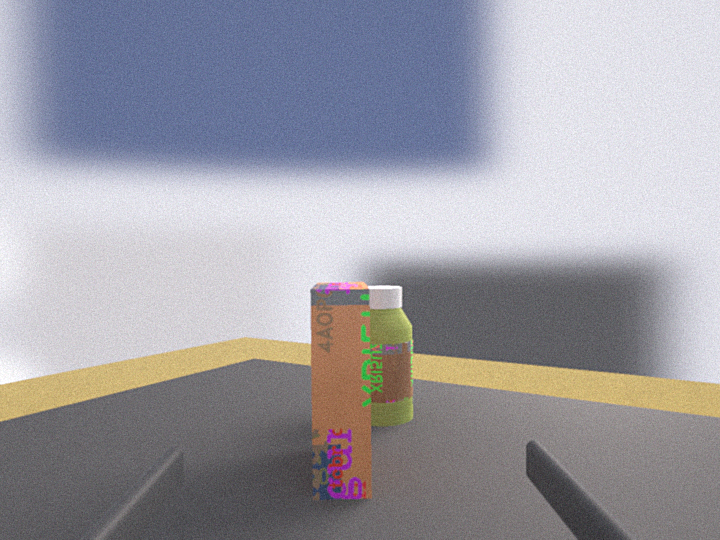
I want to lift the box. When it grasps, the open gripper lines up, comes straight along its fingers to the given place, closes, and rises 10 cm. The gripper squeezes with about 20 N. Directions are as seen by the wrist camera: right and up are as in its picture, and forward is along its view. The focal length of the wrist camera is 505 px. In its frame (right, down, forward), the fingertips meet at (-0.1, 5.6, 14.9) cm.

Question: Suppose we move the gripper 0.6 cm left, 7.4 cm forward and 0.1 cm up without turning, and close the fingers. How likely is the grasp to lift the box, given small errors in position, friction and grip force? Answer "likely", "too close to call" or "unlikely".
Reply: unlikely
